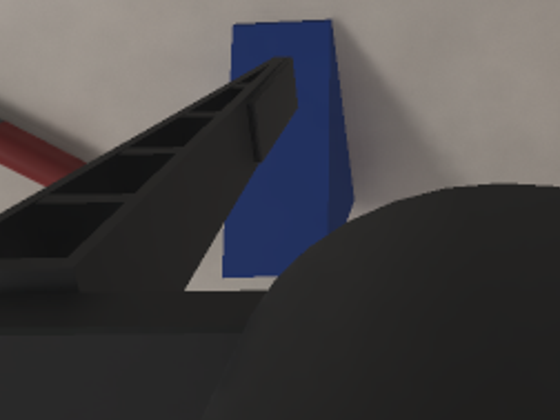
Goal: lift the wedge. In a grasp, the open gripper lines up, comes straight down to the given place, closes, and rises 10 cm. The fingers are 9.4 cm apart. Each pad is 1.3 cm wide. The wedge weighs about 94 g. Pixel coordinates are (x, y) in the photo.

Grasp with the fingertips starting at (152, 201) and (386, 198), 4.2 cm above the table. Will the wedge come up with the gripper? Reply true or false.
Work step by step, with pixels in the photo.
Way in: clear.
Between the pads: nothing. They close 0.3 cm short of it.
Answer: false
